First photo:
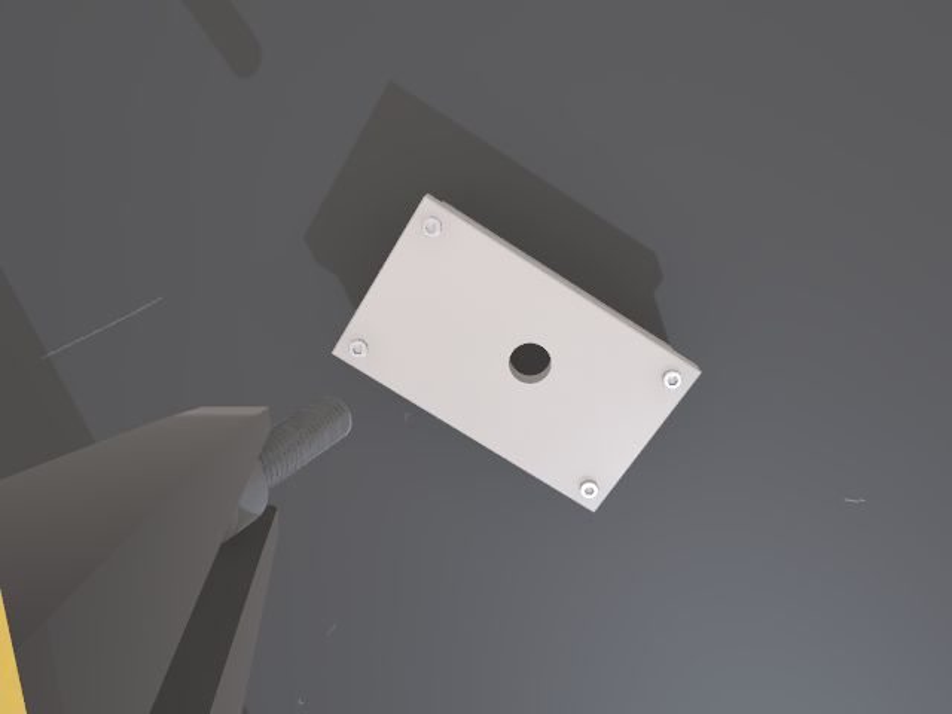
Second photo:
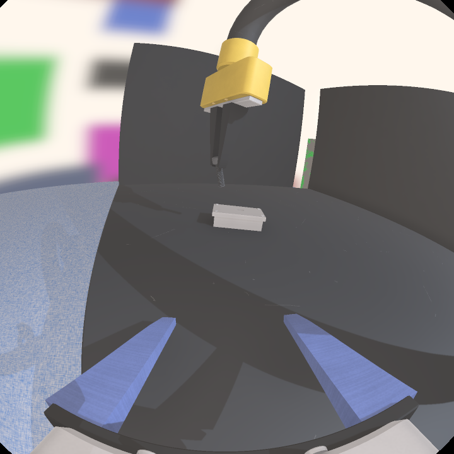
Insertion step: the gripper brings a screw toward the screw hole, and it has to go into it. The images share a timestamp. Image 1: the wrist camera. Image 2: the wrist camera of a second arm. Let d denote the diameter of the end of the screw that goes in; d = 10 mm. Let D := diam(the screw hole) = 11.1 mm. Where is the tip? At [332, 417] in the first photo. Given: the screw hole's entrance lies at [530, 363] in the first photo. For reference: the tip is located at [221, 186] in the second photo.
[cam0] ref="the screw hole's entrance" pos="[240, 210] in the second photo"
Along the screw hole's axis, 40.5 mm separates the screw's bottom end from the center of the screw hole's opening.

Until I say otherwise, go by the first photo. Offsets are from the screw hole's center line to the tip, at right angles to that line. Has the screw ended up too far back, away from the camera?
Yes

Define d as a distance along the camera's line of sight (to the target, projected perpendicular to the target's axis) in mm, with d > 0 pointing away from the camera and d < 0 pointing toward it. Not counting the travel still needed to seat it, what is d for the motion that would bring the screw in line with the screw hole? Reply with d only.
-14.0

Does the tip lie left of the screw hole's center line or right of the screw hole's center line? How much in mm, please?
left, 39.5 mm
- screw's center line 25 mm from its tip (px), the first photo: [263, 461]
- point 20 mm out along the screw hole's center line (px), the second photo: [242, 198]
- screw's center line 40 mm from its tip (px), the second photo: [217, 159]
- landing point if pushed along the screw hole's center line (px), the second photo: [219, 211]
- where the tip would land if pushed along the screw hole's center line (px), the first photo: [371, 361]
